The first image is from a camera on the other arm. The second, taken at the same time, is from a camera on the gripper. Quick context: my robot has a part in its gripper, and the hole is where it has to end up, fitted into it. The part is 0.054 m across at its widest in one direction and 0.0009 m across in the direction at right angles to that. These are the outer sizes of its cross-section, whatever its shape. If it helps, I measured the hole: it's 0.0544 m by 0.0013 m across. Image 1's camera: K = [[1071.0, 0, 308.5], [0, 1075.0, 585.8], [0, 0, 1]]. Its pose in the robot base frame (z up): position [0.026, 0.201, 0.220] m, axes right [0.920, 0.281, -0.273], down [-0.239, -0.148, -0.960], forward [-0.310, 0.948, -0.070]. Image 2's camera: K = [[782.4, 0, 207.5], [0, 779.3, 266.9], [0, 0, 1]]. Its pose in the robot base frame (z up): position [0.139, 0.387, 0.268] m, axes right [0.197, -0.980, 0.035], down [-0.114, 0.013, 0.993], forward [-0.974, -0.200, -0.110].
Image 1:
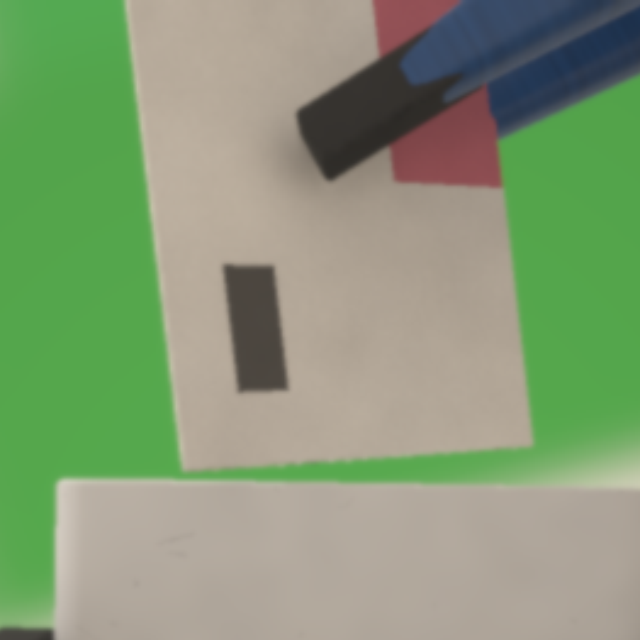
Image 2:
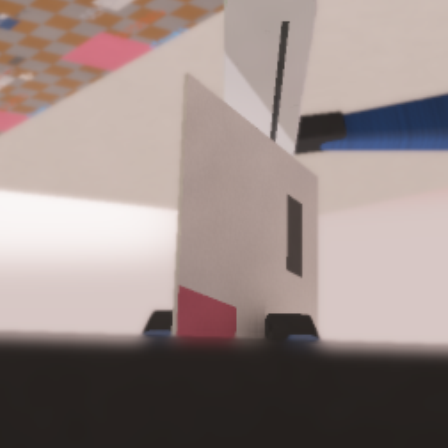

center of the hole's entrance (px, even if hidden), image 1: [375, 486]
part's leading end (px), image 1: [371, 458]
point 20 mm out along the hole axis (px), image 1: [378, 335]
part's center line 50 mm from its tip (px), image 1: [327, 89]
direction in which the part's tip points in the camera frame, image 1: [0.12, 0.99, 0.02]
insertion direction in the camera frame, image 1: [-0.02, 1.00, 0.02]
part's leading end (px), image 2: [260, 131]
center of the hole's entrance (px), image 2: [275, 113]
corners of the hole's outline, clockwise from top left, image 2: [281, 25], [289, 25], [271, 177], [265, 177]
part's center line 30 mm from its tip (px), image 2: [257, 276]
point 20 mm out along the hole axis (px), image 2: [274, 201]
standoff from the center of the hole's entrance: 0.4 cm
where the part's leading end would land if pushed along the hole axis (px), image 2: [260, 114]
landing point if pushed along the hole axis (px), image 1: [370, 487]
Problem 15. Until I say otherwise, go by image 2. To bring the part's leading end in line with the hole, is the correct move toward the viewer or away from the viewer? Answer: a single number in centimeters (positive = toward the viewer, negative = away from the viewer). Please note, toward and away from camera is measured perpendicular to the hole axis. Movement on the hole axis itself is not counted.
0.1
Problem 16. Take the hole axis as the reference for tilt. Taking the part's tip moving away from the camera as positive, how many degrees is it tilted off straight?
-8°
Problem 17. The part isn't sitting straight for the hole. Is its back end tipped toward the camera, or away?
Away
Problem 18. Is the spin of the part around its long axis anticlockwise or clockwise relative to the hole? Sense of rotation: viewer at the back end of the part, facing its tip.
anticlockwise
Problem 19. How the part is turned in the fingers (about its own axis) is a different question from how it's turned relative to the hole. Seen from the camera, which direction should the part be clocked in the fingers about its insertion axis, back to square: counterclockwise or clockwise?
clockwise
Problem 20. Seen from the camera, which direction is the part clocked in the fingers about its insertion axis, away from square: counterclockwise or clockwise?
counterclockwise
